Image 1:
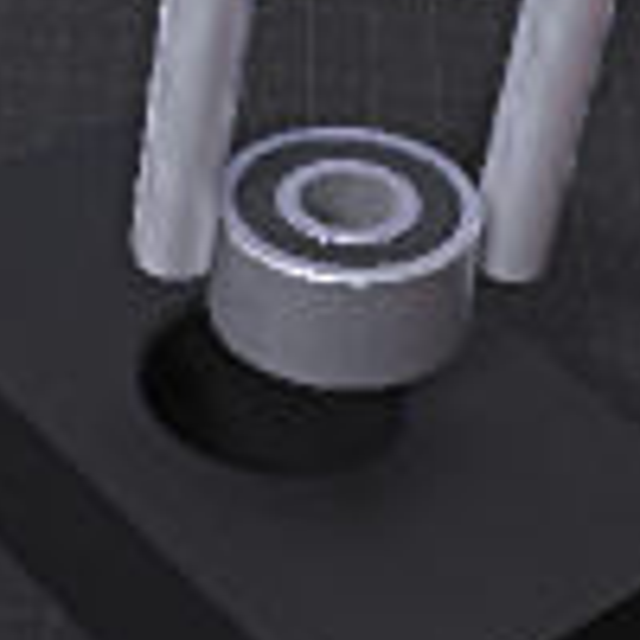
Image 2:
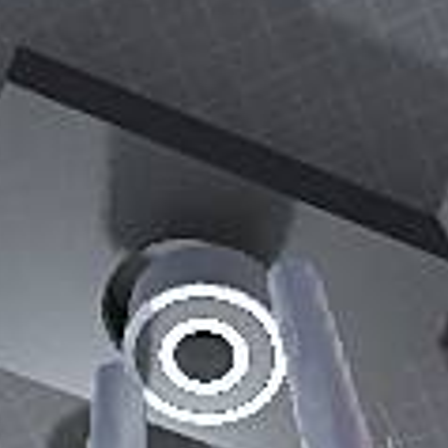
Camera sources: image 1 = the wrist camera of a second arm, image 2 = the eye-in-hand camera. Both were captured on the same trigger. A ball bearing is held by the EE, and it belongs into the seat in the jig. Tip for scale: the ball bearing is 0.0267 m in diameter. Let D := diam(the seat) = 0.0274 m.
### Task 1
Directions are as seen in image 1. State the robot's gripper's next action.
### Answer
Swing the ball bearing's back end 5.2° right, pivoting on its leading end. Move the ball bearing 5.0 mm left and 3.1 mm to the near side. Then push it straight in.
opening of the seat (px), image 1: (275, 378)
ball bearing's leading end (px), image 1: (339, 305)
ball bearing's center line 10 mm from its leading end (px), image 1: (346, 225)
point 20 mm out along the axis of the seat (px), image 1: (304, 226)
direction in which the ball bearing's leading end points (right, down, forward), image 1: [-0.02, 0.82, 0.57]
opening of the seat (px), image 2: (182, 309)
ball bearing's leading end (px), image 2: (207, 313)
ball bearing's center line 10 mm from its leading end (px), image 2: (204, 346)
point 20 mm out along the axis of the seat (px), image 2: (187, 373)
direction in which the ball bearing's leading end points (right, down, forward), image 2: [0.12, -0.43, 0.89]
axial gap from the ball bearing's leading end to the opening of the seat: 8.7 mm
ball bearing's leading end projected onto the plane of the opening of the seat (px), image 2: (204, 287)
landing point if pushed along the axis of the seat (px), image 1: (326, 368)
